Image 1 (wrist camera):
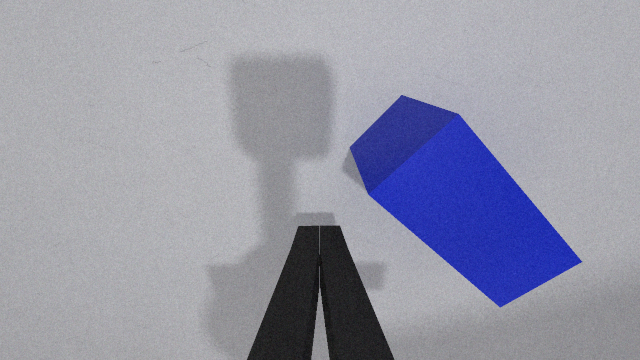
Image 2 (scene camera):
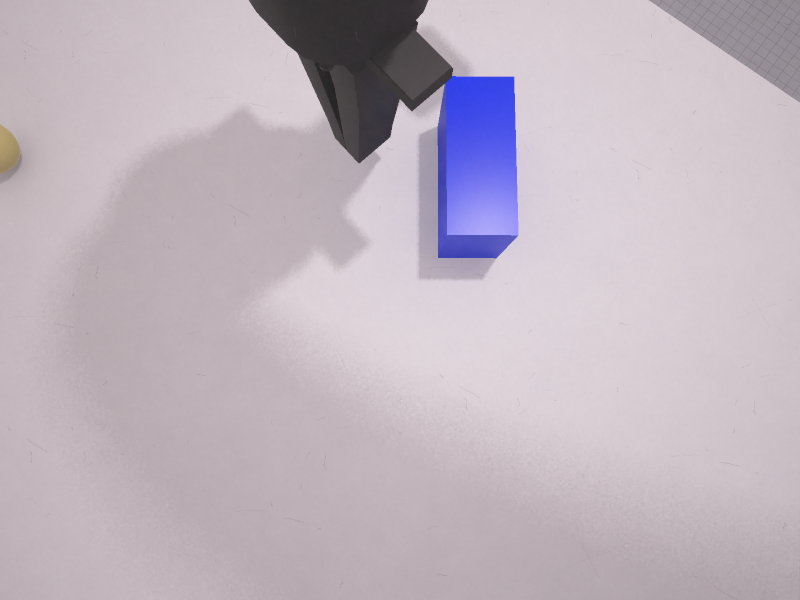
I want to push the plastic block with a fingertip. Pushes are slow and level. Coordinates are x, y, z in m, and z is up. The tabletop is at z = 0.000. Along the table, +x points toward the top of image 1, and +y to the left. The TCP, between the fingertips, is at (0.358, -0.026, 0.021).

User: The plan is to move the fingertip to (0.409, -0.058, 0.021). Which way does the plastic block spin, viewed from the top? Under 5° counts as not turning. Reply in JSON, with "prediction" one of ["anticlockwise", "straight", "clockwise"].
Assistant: {"prediction": "clockwise"}

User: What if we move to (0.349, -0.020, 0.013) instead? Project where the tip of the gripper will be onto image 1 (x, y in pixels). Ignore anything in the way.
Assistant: (307, 247)

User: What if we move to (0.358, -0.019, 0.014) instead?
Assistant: (304, 236)
